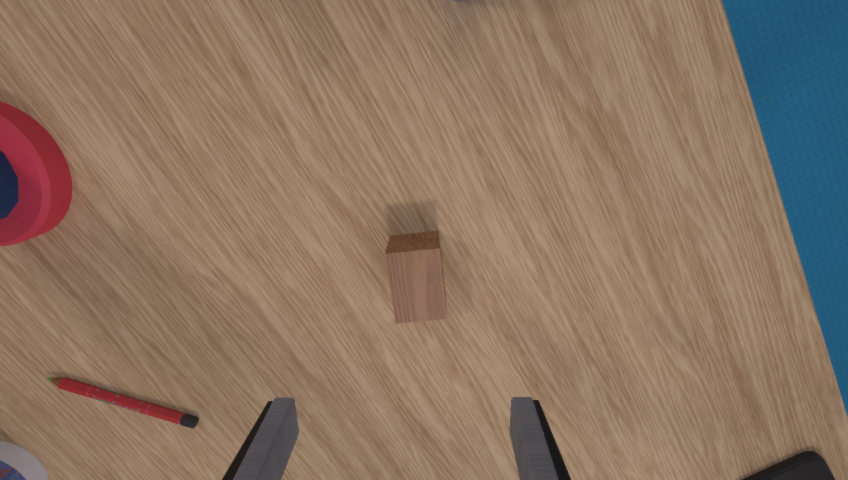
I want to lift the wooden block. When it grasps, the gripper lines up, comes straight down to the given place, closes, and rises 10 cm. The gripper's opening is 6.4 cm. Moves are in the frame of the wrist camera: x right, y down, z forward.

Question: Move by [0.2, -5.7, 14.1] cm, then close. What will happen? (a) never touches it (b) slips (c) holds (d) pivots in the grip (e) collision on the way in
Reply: b
